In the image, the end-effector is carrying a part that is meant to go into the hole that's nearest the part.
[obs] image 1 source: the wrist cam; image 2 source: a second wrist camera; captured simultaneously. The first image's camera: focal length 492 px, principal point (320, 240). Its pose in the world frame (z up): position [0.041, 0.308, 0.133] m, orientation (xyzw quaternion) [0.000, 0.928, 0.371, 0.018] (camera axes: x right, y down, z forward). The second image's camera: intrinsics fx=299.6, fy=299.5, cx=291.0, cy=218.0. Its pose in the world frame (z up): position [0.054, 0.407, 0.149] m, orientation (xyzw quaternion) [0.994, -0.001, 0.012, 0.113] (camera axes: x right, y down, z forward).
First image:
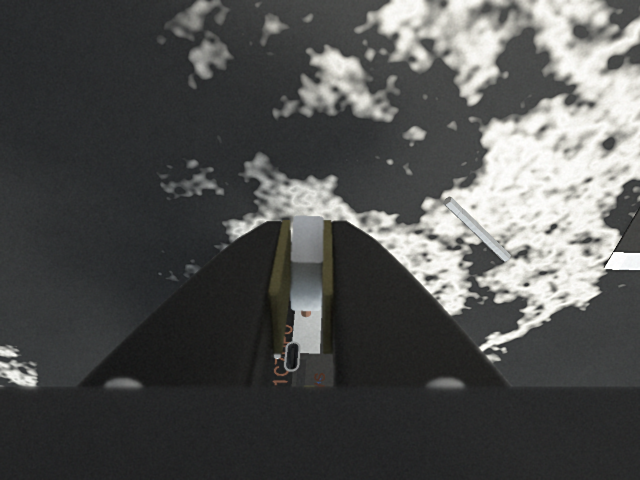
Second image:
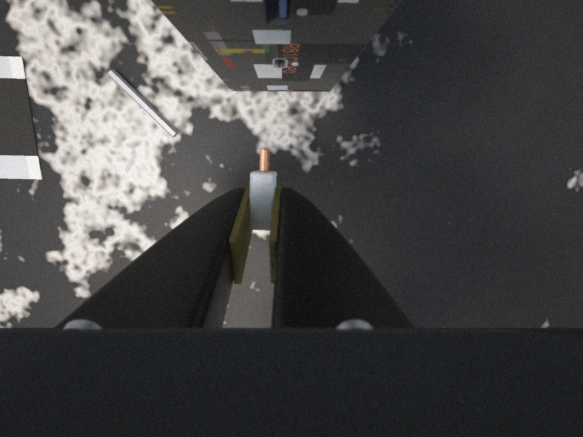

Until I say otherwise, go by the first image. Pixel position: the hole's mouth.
(292, 356)

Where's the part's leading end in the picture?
(306, 304)

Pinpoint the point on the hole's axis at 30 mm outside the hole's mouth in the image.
(286, 289)

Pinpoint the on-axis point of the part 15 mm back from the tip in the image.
(307, 265)

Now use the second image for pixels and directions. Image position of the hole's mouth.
(280, 63)

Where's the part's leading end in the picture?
(265, 149)

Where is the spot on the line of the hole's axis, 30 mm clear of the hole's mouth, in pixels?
(281, 166)

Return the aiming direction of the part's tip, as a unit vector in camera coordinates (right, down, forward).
[0.05, -0.98, -0.19]

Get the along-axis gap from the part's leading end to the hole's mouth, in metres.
0.0247

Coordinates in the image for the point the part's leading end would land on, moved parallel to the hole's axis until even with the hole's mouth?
(263, 62)

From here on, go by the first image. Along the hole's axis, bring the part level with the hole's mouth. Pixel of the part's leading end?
(309, 358)

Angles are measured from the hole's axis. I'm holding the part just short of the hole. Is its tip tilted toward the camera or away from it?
Away from the camera.

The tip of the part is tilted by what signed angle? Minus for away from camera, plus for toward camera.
-2°

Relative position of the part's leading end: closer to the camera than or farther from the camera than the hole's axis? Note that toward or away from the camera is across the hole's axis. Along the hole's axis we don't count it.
closer

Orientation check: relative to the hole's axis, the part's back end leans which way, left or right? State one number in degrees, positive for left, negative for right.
-3

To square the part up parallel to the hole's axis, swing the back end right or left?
left

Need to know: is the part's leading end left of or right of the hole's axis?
right
